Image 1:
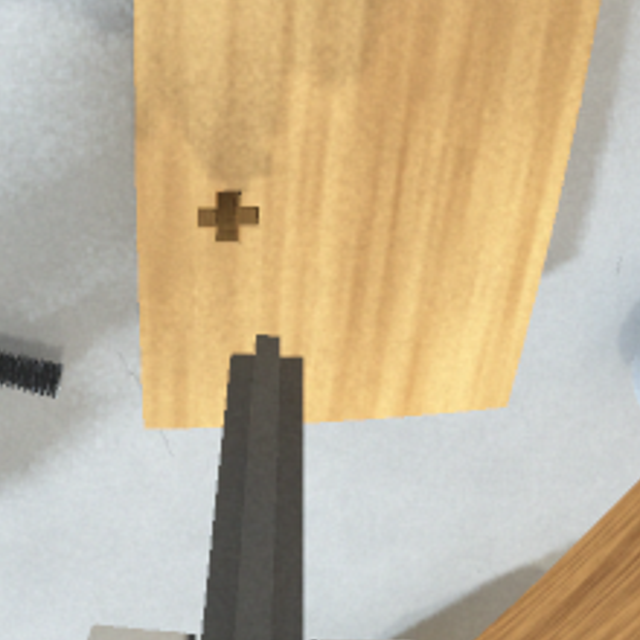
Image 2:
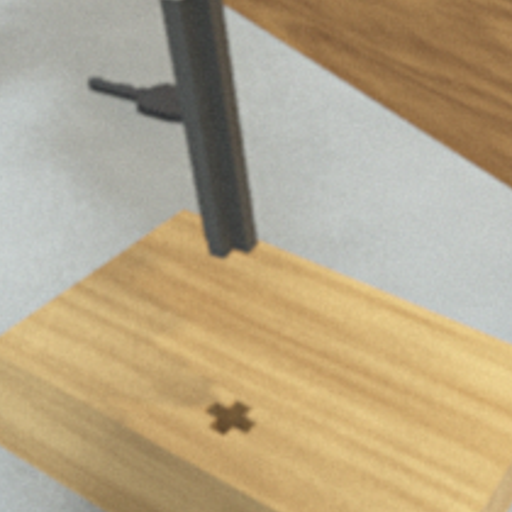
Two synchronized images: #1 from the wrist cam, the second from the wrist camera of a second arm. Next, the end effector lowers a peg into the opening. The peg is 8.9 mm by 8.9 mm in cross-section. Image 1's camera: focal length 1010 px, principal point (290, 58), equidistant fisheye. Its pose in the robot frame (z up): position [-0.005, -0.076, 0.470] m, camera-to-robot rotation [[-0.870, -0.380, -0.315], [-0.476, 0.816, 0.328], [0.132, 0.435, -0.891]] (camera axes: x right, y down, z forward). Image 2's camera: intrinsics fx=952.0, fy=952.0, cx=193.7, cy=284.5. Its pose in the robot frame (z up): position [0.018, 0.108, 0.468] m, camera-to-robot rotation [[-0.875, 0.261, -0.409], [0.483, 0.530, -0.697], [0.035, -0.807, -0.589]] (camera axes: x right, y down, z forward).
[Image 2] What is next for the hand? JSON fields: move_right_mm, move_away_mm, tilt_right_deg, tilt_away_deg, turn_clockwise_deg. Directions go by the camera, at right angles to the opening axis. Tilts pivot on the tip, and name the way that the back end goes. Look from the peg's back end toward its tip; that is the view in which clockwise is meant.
{"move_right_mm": 2.1, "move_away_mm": -3.2, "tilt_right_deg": 11, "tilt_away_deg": 3, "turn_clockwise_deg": 0}
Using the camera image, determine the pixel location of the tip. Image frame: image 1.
(266, 364)
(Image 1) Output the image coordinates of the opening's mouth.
(228, 217)
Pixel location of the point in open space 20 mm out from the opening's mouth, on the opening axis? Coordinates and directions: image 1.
(240, 299)
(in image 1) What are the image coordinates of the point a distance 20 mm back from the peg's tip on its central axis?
(261, 471)
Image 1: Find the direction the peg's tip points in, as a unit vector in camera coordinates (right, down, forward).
[0.01, -0.31, 0.95]
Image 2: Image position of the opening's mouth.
(230, 416)
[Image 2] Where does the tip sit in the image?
(231, 242)
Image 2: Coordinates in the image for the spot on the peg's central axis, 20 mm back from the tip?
(214, 140)
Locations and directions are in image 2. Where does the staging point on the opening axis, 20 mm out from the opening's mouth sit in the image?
(237, 334)
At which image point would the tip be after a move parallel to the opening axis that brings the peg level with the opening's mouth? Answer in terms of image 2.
(220, 403)
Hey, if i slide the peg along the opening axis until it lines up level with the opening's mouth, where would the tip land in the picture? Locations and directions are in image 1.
(239, 199)
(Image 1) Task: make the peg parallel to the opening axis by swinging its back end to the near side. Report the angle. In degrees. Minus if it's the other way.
-9
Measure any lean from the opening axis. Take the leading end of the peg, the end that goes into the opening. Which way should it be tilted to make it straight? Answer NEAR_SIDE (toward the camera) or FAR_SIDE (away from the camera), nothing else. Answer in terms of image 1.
NEAR_SIDE
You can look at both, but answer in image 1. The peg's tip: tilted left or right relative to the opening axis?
right
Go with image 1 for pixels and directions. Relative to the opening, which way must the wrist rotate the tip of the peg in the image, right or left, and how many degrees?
Left, 7 degrees
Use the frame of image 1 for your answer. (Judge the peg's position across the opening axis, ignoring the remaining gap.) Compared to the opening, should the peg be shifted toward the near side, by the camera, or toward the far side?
Toward the far side, 3.2 mm.
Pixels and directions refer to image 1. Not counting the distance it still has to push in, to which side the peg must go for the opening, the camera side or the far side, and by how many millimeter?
To the far side, 3.2 mm.
